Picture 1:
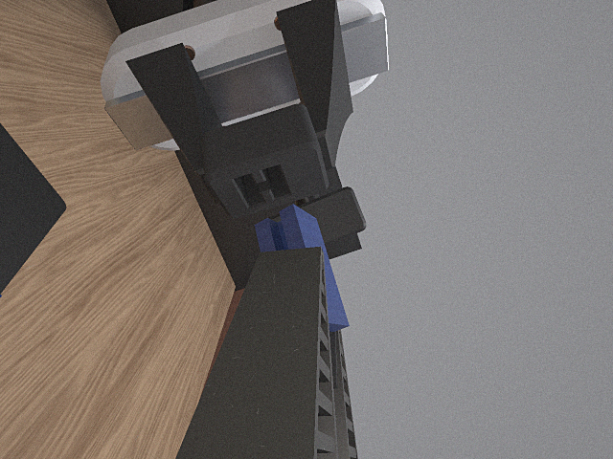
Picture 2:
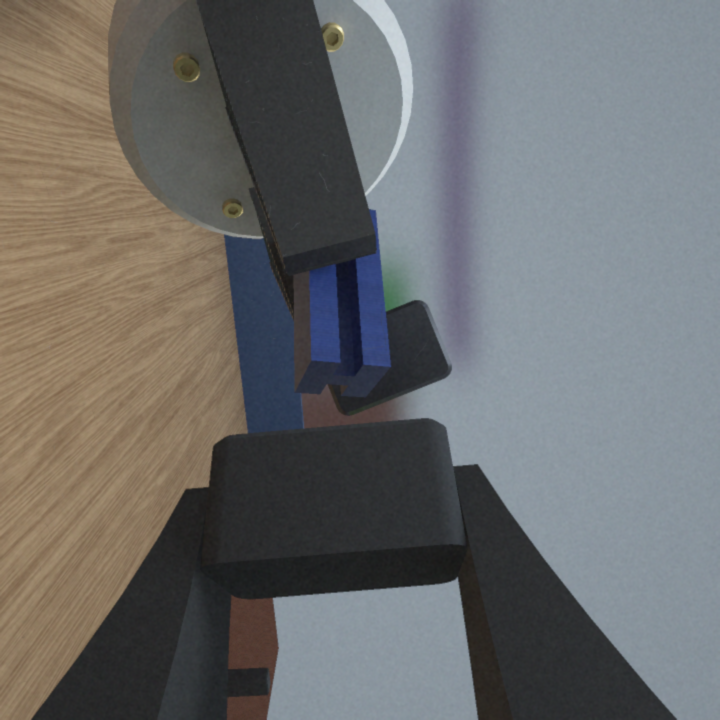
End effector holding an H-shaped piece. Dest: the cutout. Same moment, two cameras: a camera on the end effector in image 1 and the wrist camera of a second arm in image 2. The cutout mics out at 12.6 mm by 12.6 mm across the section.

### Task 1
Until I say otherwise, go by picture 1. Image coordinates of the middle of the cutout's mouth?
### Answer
(263, 188)
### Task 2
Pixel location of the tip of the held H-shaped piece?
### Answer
(286, 221)
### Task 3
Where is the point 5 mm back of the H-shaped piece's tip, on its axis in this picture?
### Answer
(290, 237)
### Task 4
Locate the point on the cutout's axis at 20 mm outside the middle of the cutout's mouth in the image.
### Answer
(275, 246)
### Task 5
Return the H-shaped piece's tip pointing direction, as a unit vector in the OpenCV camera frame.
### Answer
[-0.26, -0.87, 0.42]
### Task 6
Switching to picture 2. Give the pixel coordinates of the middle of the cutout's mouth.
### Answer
(319, 457)
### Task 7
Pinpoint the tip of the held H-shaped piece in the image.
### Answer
(340, 380)
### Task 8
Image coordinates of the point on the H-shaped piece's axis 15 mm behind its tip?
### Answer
(336, 299)
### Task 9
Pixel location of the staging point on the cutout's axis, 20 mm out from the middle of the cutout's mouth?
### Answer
(317, 349)
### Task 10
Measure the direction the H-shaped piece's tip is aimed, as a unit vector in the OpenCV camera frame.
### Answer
[0.06, 0.90, -0.44]
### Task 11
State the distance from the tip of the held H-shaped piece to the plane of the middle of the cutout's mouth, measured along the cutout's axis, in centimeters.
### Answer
1.16 cm
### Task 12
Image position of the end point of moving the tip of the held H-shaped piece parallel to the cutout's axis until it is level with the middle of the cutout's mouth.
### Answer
(344, 447)
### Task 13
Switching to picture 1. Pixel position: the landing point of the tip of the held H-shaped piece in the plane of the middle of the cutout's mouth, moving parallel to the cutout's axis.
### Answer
(278, 189)
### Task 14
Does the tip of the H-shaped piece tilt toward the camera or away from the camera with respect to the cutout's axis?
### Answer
toward
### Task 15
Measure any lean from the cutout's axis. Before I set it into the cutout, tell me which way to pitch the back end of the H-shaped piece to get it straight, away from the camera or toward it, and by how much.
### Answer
Toward the camera by 8°
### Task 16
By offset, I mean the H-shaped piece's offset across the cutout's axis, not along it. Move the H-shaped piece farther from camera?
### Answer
No
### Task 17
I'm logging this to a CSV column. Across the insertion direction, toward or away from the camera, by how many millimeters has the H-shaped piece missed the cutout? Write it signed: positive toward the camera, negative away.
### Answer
-2.0
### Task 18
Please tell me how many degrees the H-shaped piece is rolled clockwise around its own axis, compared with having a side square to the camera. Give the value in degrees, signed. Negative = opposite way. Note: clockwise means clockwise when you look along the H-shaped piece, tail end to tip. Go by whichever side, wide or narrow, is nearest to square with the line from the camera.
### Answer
-26
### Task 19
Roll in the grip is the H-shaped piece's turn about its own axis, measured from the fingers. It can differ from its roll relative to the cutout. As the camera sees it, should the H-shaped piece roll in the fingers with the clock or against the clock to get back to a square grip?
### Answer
with the clock
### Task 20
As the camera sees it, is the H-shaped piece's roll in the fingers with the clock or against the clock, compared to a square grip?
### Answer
against the clock
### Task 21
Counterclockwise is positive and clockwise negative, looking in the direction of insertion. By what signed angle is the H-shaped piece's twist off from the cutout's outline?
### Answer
+21°
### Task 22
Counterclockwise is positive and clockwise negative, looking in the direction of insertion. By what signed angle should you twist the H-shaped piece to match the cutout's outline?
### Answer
-21°
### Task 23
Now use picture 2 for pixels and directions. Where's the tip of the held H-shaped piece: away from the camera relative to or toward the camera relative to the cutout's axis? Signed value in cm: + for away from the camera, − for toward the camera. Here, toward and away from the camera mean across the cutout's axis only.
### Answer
-0.29
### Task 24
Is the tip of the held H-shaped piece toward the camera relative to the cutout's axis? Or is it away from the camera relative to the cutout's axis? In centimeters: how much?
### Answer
toward, 0.29 cm
